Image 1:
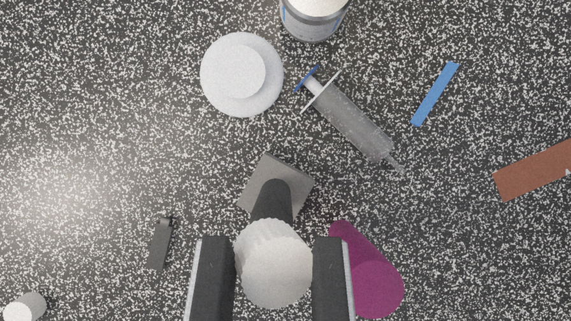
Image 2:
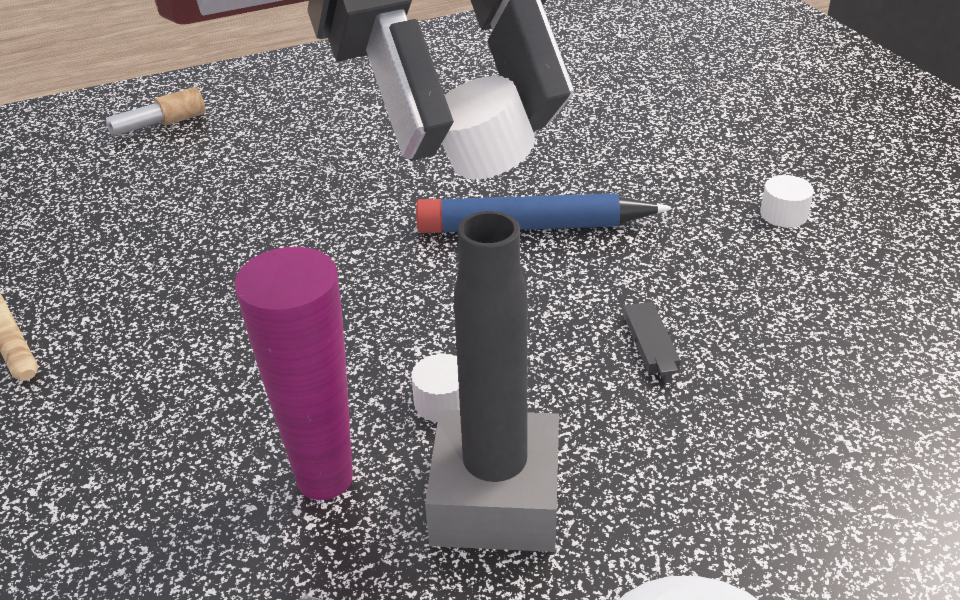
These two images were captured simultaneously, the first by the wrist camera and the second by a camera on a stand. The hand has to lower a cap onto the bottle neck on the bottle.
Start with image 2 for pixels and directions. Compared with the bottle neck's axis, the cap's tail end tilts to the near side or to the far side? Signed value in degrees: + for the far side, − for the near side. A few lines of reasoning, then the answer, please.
Leading end at (493, 151)
10 mm back along its center line: (480, 121)
If it were straight, that would be at (492, 118)
The difference has a component of 0.9 px to the near side
At about 1.86 px/mm, that's 0.9 / 1.86 = 0.5 mm
Its tail end leans asin(0.5 / 10) = 3° that way, so its leading end points to the far side
Final answer: -3
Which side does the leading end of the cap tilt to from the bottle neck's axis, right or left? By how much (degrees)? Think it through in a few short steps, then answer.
Leading end at (493, 151)
10 mm back along its center line: (480, 121)
If it were straight, that would be at (492, 118)
The difference has a component of 12.1 px left
At about 3.77 px/mm, that's 12.1 / 3.77 = 3.2 mm
Its tail end leans asin(3.2 / 10) = 19° that way, so its leading end points right
Final answer: right, 19°
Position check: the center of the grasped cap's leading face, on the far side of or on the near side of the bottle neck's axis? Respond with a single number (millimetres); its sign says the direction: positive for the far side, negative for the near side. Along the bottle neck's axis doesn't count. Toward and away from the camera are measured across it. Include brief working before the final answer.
Image 2: leading end at (493, 151), bottle neck at (488, 228)
Image 1: leading end at (266, 250), bottle neck at (269, 237)
Let g be the gap along the axis, d the offset away from image 2's camera, and s the offset to the right in image 2
s ≈ 1.9 mm
In image 2 it looks 20.8 mm out along the axis: 0.82 g + 0.58 d = 20.8
In image 1 it looks 4.3 mm out along the axis: 0.33 g + 0.91 d - 0.26 s = 4.3
Solving: g = 29.1 mm, d = -5.3 mm
Final answer: -5.3
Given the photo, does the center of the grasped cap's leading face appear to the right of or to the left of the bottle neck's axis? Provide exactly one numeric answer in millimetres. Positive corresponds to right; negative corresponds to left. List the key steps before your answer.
Leading end at (493, 151), bottle neck at (488, 228)
Gap along the axis ≈ 29.3 mm
Pushed straight on, it lands at (495, 238)
Its miss has a component of 6.6 px right
Scale that way ≈ 3.42 px/mm
Offset = 6.6 / 3.42 = 1.9 mm
Final answer: 1.9
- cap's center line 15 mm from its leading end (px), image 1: (278, 271)
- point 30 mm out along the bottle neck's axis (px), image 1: (264, 266)
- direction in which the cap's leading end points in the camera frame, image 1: [-0.31, -0.17, 0.94]
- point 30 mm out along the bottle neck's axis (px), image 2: (486, 138)
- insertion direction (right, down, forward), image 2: [0.02, 0.77, 0.63]
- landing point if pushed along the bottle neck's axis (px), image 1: (269, 225)
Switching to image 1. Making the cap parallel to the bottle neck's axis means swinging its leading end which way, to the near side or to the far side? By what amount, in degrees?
far side, 2°
